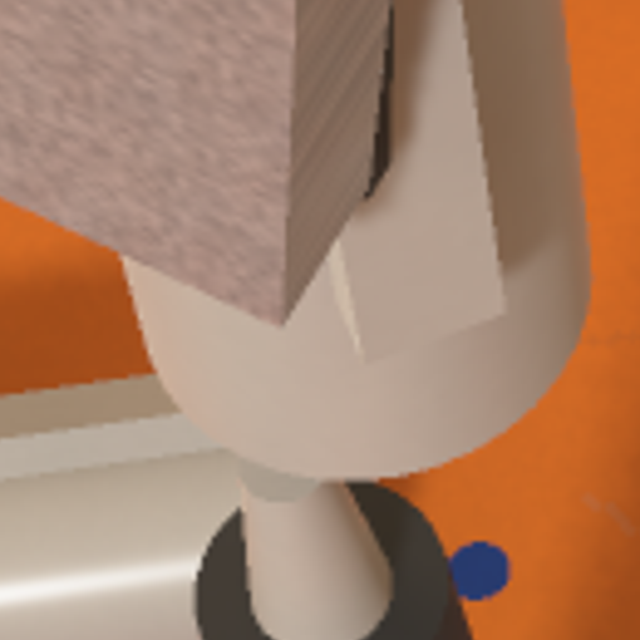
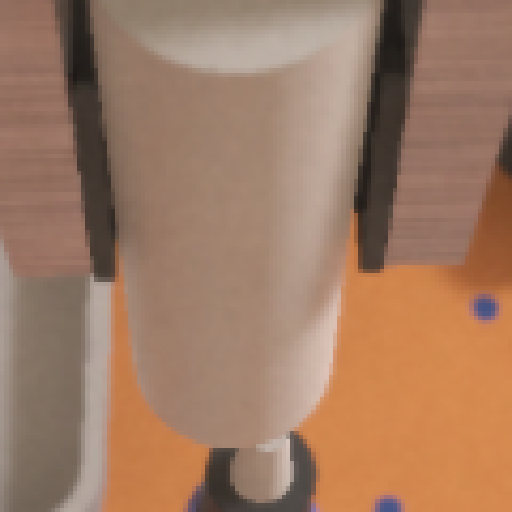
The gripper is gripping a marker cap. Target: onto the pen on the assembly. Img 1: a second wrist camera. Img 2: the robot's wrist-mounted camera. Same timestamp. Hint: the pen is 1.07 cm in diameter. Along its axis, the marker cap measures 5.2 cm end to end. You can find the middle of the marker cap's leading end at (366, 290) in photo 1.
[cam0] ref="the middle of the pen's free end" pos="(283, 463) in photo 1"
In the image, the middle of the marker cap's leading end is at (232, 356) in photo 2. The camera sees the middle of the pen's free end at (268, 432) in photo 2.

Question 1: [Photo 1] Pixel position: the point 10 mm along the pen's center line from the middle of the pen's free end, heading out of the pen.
(238, 315)
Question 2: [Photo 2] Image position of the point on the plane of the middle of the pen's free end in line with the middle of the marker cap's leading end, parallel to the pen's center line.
(227, 399)
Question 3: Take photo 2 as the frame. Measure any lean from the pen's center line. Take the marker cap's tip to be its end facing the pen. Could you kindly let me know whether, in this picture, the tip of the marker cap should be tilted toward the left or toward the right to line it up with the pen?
The tip should be tilted toward the left.
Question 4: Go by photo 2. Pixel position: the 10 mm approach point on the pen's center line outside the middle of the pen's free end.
(276, 384)
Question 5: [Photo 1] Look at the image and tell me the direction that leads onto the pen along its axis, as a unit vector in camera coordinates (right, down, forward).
[0.16, 0.39, 0.91]
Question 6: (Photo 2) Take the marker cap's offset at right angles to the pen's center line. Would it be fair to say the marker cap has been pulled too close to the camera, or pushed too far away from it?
pushed
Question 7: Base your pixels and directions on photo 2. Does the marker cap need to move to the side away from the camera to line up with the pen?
No
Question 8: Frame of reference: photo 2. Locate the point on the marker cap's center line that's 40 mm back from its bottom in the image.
(234, 68)
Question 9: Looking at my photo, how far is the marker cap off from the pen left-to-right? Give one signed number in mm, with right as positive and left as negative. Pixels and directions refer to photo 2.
-3.6 mm
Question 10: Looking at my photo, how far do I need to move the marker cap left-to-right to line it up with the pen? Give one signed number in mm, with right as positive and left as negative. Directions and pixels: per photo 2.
+3.6 mm
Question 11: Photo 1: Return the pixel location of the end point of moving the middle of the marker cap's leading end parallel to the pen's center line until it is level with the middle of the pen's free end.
(397, 419)
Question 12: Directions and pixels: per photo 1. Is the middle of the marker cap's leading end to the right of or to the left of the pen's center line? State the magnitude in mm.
Right, 4.3 mm
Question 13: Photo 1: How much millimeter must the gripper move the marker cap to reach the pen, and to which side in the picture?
4.3 mm to the left
